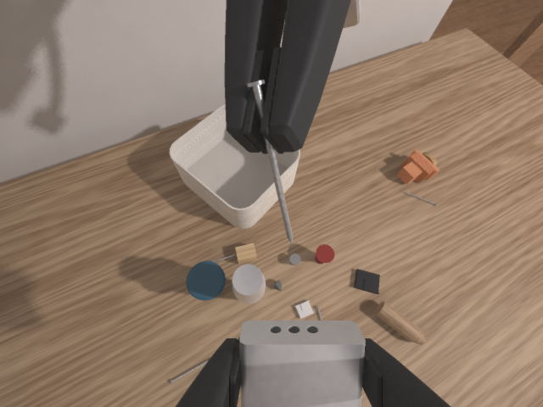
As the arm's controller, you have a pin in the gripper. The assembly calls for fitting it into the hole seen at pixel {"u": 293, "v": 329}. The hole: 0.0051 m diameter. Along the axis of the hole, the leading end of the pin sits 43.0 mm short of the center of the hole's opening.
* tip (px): (291, 244)
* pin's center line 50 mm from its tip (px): (263, 116)
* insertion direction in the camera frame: [0.00, 0.99, 0.16]
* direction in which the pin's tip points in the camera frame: [0.21, 0.88, 0.43]
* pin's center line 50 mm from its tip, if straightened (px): (293, 113)
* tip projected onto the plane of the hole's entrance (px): (290, 341)
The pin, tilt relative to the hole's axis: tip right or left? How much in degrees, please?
right, 10.9°
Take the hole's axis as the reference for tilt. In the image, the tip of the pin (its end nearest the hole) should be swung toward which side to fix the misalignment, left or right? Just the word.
left
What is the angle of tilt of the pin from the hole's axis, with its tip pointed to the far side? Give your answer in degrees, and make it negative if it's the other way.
17.8
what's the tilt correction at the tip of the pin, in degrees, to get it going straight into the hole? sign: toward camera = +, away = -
+17.8°
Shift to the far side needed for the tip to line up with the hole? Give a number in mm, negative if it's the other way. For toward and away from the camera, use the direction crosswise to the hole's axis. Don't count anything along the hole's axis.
8.2
